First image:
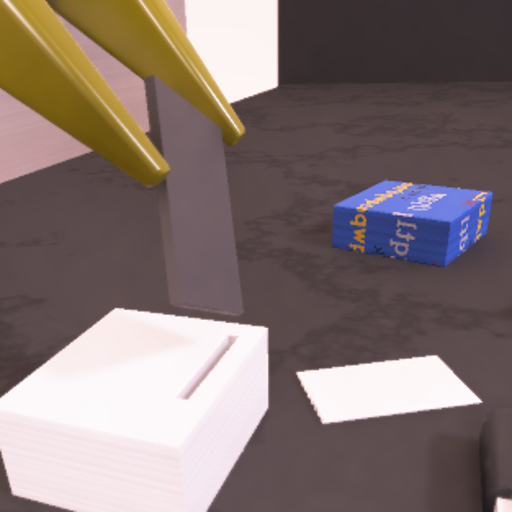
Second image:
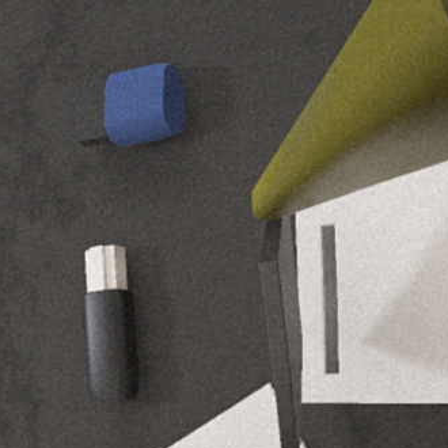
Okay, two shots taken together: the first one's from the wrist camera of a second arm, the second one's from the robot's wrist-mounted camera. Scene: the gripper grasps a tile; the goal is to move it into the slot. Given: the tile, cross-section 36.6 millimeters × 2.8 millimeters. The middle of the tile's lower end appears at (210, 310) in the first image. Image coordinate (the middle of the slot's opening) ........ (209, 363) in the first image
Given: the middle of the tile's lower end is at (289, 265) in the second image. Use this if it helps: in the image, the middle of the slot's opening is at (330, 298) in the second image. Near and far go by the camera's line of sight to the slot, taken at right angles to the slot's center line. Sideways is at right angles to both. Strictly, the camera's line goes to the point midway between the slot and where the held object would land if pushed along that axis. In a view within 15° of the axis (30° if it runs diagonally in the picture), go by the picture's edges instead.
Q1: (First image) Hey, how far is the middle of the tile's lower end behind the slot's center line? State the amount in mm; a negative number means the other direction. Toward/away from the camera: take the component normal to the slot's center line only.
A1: -6.9
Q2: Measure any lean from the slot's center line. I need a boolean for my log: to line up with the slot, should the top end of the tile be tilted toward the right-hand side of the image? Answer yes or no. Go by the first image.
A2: yes
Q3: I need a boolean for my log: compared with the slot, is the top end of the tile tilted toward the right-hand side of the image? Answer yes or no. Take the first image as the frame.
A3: no
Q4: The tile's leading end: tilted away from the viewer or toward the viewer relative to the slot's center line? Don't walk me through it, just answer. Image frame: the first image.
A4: toward
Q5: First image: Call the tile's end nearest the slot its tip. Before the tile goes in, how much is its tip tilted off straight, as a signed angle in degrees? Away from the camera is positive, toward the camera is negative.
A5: -32°
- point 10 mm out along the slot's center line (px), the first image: (207, 331)
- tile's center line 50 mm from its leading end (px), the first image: (187, 119)
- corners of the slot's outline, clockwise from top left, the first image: (227, 333), (239, 335), (187, 399), (174, 396)
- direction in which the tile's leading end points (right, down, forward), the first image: [0.12, 0.99, -0.05]
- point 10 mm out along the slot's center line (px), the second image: (318, 294)
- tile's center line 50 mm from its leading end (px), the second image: (282, 364)
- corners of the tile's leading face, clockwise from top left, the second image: (272, 187), (285, 186), (302, 338), (291, 339)
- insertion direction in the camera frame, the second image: [0.52, 0.01, 0.85]
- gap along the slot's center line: 19.1 mm
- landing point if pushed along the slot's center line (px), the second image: (314, 276)
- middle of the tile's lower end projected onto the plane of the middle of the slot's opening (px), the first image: (214, 375)
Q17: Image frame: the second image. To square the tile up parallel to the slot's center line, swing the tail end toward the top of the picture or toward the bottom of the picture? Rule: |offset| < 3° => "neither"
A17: up
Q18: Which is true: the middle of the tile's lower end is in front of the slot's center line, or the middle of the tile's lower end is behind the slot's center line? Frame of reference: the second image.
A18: behind
